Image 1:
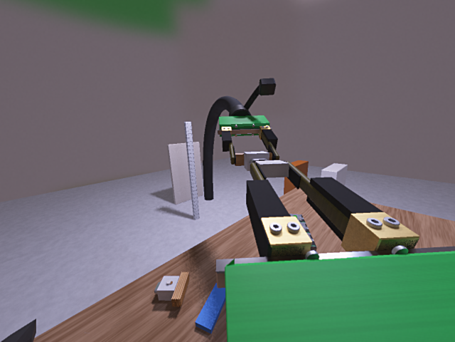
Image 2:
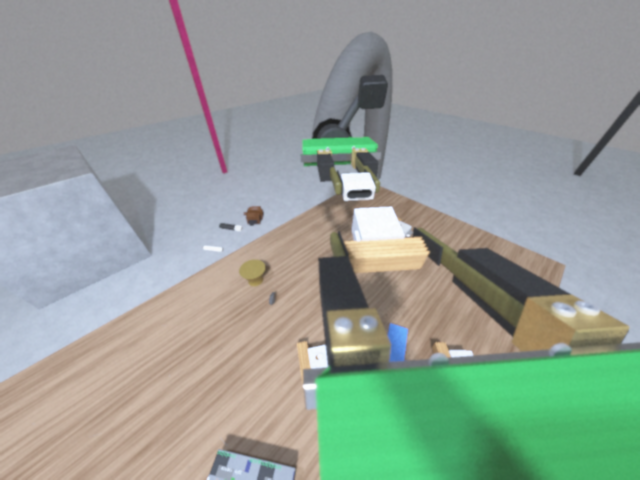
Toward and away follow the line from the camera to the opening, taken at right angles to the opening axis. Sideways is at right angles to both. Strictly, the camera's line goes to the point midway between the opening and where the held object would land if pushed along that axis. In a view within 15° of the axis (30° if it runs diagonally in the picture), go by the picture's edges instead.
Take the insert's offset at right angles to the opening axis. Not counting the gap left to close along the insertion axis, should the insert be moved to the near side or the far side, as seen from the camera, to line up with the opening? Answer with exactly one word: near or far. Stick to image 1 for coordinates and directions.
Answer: far
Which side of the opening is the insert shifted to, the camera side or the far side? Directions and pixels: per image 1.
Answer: The camera side, 2.4 mm.
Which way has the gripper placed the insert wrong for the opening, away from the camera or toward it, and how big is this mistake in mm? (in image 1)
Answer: Toward the camera, 2.4 mm.
